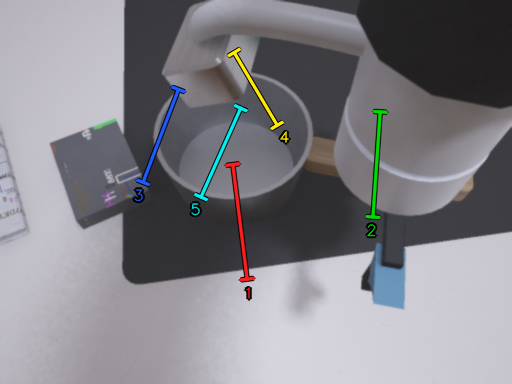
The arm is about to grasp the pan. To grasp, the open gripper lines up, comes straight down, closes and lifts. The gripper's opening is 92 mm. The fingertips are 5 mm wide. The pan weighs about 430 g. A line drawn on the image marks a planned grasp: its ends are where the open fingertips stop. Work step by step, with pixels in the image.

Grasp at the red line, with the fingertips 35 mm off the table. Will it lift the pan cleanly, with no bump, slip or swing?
Open fingertips: (232, 164) and (247, 279)
Way in: clear.
The fingers overlap it by 21 mm from their tips.
Width at the pads: 5 mm
Once gripped, the pads press on it head-on.
Weight: about 430 g
Center of mass: (245, 157), 54 mm horizontally from the middle of where it's gripped
The pads can hold that.
Answer: Yes.
